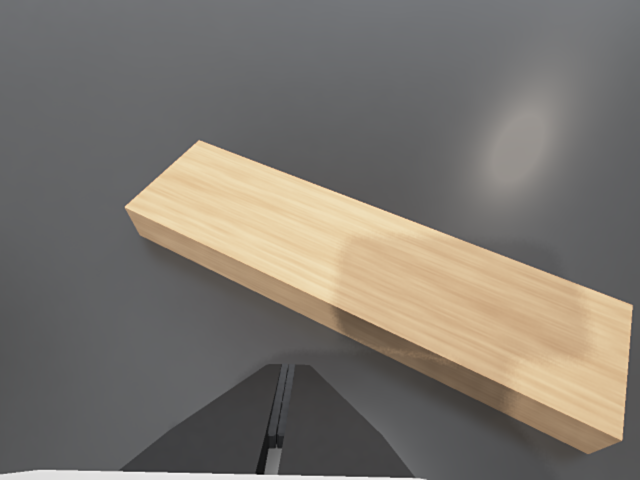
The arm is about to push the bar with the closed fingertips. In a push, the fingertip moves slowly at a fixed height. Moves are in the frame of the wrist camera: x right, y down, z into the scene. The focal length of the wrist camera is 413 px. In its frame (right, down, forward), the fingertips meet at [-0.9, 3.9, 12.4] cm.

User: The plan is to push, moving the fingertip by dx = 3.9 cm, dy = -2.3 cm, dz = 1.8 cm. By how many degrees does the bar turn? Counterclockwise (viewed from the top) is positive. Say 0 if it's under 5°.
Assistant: 17
